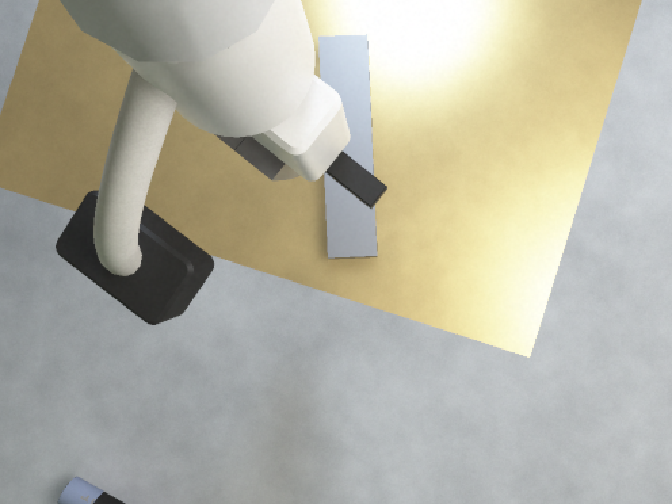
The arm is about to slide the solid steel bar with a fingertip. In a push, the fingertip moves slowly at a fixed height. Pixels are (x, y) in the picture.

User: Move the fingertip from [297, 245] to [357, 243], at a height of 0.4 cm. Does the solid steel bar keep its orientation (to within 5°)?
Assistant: No

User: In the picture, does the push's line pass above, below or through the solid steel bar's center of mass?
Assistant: Below it

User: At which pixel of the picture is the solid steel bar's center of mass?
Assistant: [348, 147]

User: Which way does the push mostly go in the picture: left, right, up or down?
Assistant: right
